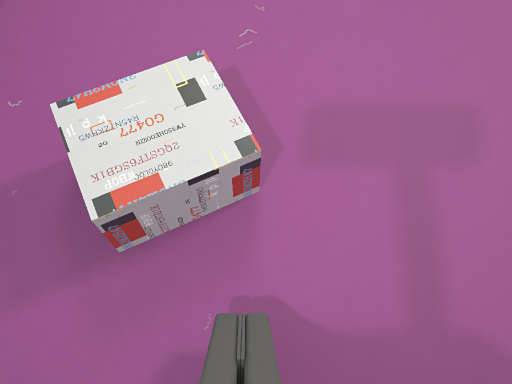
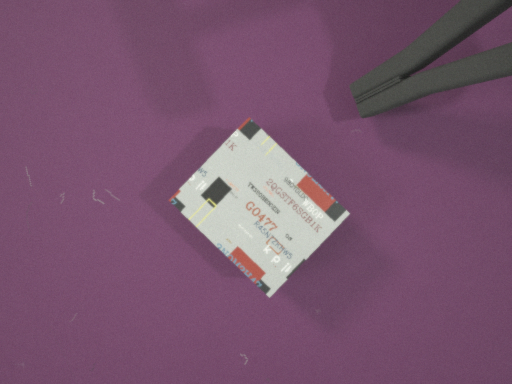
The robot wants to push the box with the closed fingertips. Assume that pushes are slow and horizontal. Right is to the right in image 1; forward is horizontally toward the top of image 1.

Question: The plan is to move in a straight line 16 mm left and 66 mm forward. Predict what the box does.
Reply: It slides, and turns counterclockwise by about 20° (seen from above).

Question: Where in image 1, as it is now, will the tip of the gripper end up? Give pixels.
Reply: (203, 160)
